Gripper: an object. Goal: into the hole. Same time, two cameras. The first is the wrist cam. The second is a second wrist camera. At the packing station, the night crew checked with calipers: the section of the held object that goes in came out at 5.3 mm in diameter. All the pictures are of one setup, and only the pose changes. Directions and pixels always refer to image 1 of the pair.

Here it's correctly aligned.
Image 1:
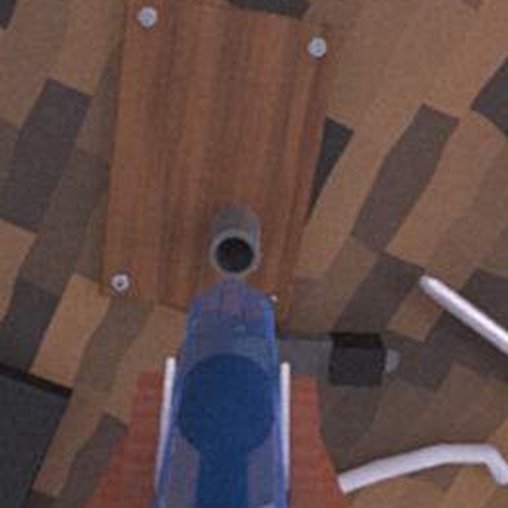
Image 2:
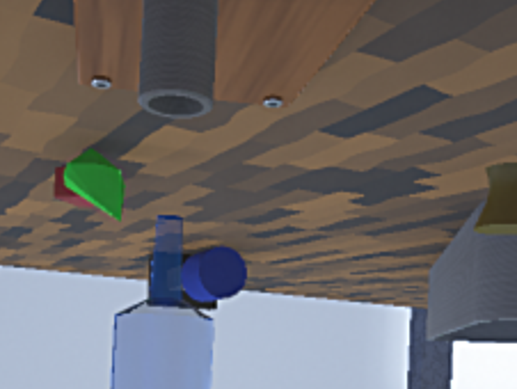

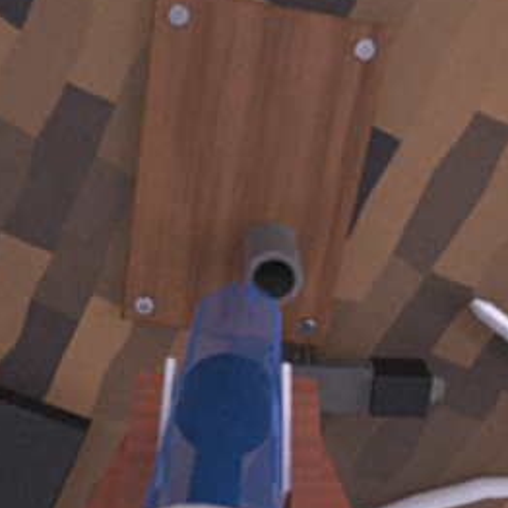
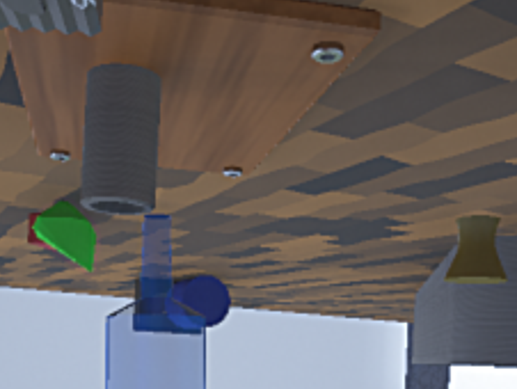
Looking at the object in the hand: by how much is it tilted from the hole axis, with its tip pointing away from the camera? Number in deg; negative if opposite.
1
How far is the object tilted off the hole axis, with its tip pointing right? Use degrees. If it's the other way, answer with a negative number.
3
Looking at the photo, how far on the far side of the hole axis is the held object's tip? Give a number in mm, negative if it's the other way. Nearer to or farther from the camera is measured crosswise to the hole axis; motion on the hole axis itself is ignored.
1.3
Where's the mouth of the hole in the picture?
[273, 279]
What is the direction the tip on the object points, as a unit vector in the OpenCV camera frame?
[0.01, -0.36, 0.93]

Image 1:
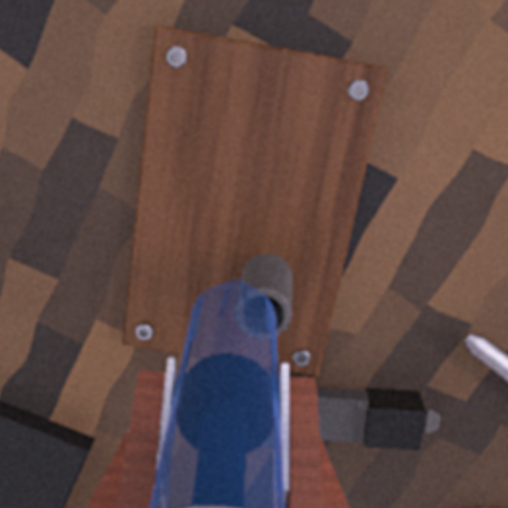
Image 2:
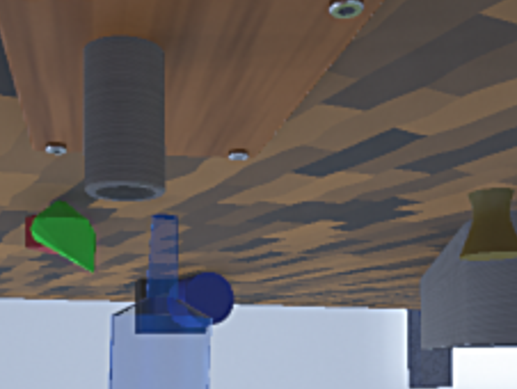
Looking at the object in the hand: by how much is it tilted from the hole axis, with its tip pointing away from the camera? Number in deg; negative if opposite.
1
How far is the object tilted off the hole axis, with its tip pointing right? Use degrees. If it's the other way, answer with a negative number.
-3
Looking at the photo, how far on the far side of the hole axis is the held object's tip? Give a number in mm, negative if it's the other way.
-6.4
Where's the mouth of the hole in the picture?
[263, 315]
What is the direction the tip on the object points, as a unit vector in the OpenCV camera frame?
[-0.02, -0.36, 0.93]

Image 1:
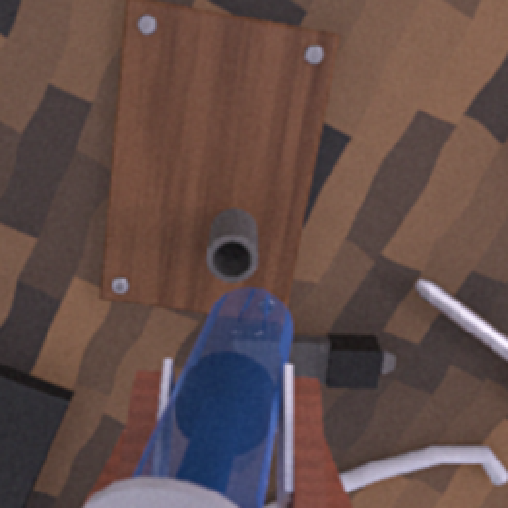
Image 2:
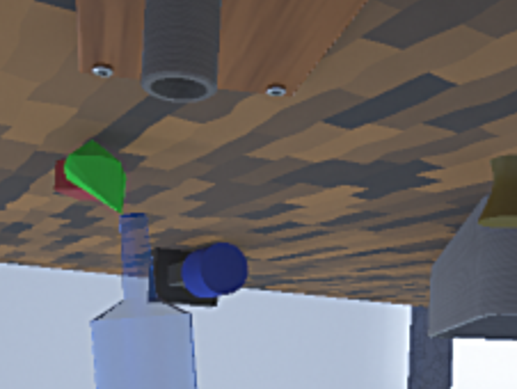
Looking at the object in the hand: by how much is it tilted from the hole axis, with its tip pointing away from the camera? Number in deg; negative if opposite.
3
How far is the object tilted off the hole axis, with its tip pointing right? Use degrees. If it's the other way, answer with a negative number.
7
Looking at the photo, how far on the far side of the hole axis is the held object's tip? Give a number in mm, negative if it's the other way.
0.3
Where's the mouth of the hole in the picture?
[232, 259]
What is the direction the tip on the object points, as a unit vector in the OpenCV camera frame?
[0.09, -0.31, 0.95]
